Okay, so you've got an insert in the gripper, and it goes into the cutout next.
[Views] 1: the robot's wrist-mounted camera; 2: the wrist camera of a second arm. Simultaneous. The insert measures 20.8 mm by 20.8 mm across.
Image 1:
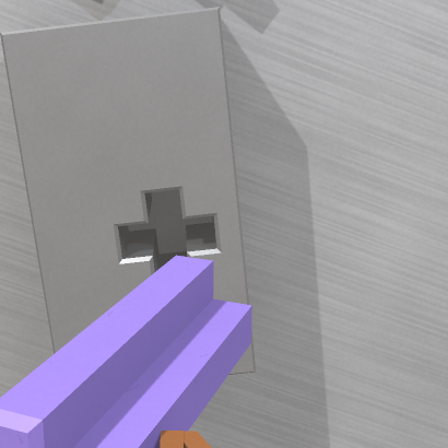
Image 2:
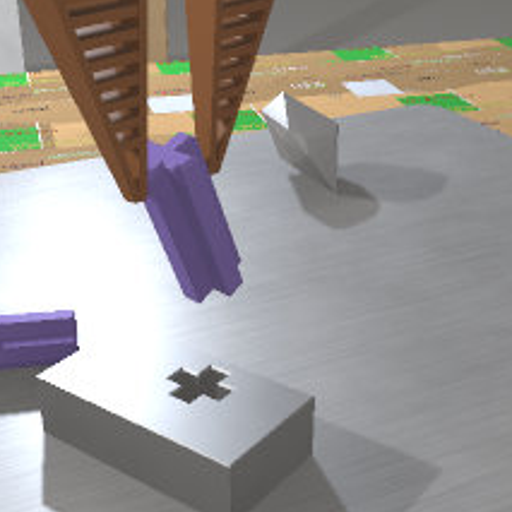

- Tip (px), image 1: (197, 311)
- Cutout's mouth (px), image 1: (167, 238)
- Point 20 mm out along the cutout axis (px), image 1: (166, 268)
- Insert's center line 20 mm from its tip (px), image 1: (147, 363)
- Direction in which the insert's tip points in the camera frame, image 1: [0.40, -0.24, 0.89]
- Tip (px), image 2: (214, 281)
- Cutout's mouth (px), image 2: (200, 383)
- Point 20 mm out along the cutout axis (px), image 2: (199, 332)
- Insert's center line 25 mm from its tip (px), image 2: (191, 225)
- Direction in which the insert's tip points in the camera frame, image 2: [0.27, 0.65, 0.71]
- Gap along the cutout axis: 37 mm
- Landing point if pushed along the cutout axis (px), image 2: (215, 378)
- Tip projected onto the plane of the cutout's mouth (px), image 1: (193, 245)
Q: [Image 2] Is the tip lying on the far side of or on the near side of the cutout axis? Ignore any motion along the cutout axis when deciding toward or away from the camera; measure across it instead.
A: Far side
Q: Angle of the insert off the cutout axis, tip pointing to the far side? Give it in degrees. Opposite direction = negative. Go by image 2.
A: 18
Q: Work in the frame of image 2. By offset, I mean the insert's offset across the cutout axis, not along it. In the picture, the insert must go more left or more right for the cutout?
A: More left
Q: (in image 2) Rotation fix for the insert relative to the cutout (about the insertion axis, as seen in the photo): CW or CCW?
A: CCW
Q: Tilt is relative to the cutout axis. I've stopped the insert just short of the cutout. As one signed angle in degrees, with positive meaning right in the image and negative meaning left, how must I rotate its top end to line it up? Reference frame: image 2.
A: 15°
